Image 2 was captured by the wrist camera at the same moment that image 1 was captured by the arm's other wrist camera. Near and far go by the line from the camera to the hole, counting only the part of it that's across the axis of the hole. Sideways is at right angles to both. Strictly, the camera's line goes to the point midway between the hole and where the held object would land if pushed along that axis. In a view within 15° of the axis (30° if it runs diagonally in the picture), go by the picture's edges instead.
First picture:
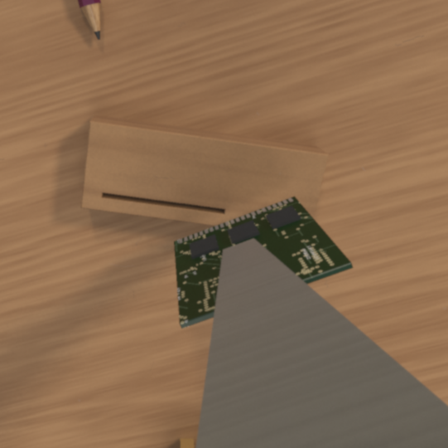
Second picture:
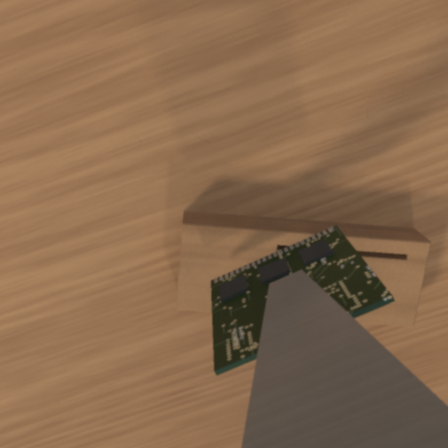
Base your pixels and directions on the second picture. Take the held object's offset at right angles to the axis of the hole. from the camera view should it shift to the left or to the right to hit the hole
to the right

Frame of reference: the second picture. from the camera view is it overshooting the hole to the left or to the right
to the left

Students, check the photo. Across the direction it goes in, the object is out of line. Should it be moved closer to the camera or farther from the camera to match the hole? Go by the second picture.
Farther

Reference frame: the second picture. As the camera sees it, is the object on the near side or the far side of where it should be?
the near side

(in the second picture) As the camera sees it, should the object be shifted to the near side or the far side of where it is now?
the far side

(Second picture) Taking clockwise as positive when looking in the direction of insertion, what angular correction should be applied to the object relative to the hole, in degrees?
30°

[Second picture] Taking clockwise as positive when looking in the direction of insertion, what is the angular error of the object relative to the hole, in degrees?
-30°

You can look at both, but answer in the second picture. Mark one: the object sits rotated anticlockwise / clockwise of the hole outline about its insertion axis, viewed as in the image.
anticlockwise
